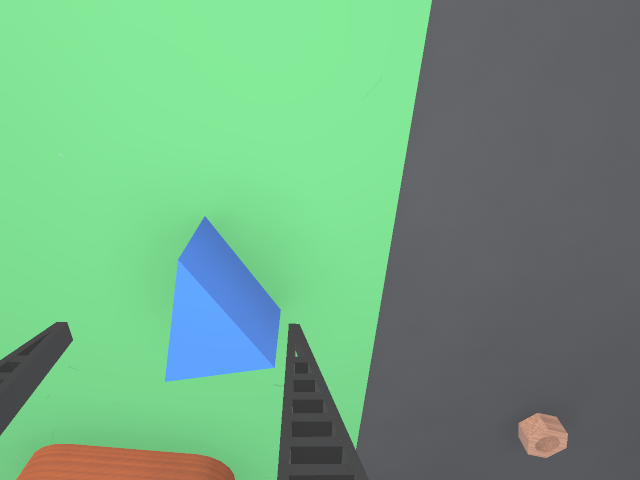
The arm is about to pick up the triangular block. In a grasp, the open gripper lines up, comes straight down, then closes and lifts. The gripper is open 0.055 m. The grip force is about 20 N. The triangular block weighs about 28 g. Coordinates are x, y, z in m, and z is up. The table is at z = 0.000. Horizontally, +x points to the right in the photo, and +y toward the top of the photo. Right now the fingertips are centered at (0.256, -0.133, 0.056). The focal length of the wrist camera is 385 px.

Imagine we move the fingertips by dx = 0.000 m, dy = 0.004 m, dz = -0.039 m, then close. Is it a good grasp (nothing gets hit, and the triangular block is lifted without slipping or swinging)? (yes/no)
yes
